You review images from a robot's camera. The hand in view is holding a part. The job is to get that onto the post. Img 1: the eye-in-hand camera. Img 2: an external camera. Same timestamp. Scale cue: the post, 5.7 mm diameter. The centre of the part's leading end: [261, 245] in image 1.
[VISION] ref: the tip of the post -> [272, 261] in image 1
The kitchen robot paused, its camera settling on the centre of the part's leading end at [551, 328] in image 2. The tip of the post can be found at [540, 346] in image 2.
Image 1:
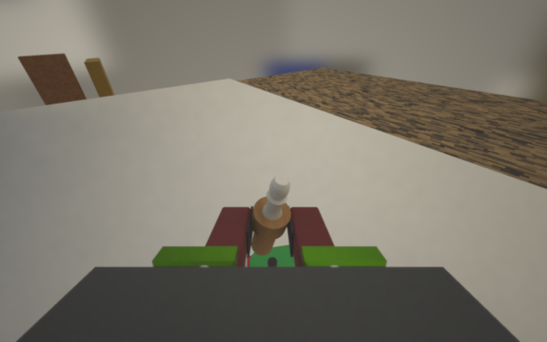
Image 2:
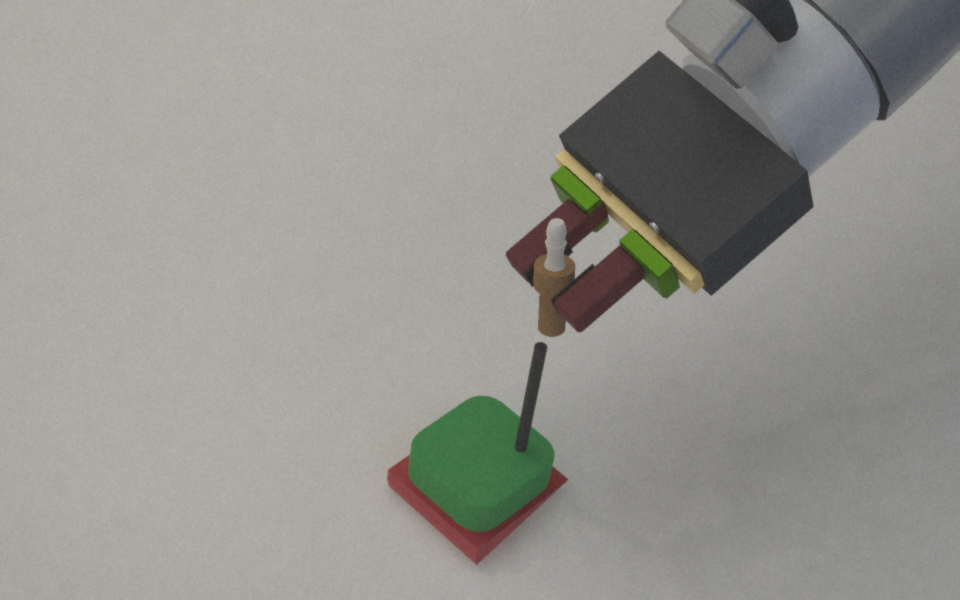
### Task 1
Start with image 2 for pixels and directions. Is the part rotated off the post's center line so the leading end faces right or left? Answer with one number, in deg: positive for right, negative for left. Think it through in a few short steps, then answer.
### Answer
Leading end at [551, 328]
50 mm back along its center line: [556, 228]
If it were straight, that would be at [569, 240]
The difference has a component of 15.3 px left
At about 2.57 px/mm, that's 15.3 / 2.57 = 6.0 mm
Its tail end leans asin(6.0 / 50) = 7° that way, so its leading end points right
=> +7
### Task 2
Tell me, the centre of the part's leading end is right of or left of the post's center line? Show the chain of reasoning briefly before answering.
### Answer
Leading end at [551, 328], post at [540, 346]
Gap along the axis ≈ 17.1 mm
Pushed straight on, it lands at [545, 356]
Its miss has a component of 6.8 px right
Scale that way ≈ 2.38 px/mm
Offset = 6.8 / 2.38 = 2.9 mm
=> Right
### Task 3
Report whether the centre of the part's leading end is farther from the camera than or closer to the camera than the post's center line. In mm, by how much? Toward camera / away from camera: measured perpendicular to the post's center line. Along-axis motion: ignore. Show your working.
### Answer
Image 2: leading end at [551, 328], post at [540, 346]
Image 1: leading end at [261, 245], post at [272, 261]
Let g be the gap along the axis, d the offset away from image 2's camera, and s the offset to the right in image 2
s ≈ 2.9 mm
In image 2 it looks 8.0 mm out along the axis: 0.69 g + 0.72 d = 8.0
In image 1 it looks 8.0 mm out along the axis: 0.38 g - 0.67 d - 0.64 s = 8.0
Solving: g = 16.9 mm, d = -5.1 mm
=> 5.1 mm closer
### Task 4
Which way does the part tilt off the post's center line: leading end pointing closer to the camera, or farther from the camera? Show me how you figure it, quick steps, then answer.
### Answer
Leading end at [551, 328]
50 mm back along its center line: [556, 228]
If it were straight, that would be at [569, 240]
The difference has a component of 10.3 px farther from the camera
At about 1.71 px/mm, that's 10.3 / 1.71 = 6.0 mm
Its tail end leans asin(6.0 / 50) = 7° that way, so its leading end points closer to the camera
=> Closer
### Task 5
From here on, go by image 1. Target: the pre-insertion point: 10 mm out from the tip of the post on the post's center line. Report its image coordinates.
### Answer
[272, 254]
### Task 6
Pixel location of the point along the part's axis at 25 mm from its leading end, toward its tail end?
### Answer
[269, 220]
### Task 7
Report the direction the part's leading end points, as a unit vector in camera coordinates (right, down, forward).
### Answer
[-0.17, 0.69, 0.71]
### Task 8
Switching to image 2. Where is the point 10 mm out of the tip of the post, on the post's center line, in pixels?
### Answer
[544, 330]
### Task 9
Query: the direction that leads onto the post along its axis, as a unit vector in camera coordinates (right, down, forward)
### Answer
[-0.11, 0.70, 0.71]
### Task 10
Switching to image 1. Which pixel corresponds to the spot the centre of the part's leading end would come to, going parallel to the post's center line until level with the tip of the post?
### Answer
[262, 258]
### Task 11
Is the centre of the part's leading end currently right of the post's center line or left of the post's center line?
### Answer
Left
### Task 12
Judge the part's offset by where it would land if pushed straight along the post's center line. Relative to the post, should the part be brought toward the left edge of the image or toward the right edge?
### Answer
It should be brought toward the right edge.
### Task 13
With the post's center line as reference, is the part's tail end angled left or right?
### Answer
Right
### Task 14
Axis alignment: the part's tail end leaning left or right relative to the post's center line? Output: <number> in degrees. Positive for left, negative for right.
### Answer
-10
